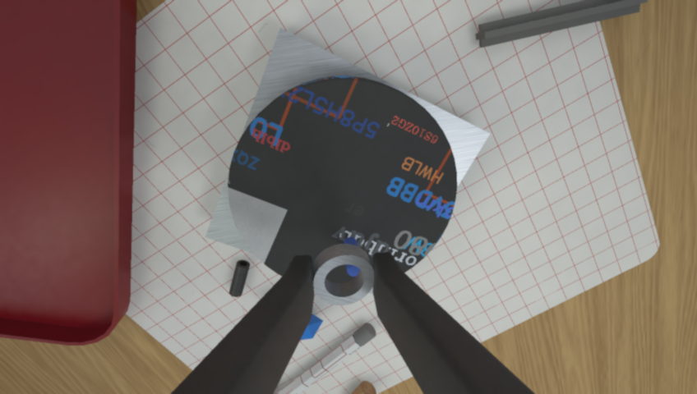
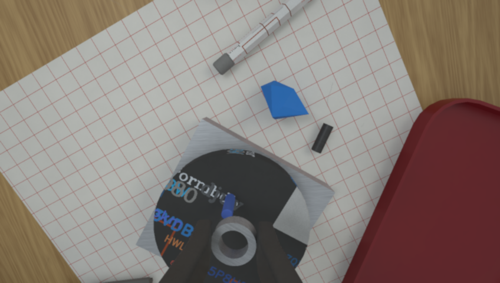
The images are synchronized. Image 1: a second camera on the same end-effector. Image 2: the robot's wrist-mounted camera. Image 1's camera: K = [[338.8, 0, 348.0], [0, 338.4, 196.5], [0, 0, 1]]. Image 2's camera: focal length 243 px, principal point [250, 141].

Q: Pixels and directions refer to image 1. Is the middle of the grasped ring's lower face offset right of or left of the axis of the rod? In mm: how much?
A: 5.3 mm left

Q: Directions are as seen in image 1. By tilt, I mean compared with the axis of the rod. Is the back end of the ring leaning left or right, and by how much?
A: Right, 5°

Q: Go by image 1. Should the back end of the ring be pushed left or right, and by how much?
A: Left, 5°

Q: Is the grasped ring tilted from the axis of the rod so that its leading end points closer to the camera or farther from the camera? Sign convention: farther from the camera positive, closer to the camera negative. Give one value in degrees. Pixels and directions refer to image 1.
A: -3

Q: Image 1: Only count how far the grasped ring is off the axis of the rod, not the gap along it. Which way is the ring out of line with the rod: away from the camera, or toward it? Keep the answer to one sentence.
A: It is out of line toward the camera.
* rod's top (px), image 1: [354, 270]
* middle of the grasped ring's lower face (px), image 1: [341, 268]
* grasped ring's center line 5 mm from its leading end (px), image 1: [343, 275]
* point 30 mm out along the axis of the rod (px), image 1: [361, 319]
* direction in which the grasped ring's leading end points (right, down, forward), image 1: [-0.16, -0.41, 0.90]
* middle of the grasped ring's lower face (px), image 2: [235, 236]
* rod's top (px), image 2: [226, 215]
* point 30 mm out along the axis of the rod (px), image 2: [220, 245]
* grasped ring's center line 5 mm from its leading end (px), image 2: [234, 241]
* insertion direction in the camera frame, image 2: [0.00, -0.17, 0.98]
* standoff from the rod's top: 8.9 mm
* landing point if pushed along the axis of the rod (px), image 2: [236, 228]
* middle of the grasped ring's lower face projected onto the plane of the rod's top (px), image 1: [340, 256]

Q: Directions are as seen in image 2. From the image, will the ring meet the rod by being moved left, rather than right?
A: Yes

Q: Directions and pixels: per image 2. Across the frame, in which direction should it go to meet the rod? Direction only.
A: left
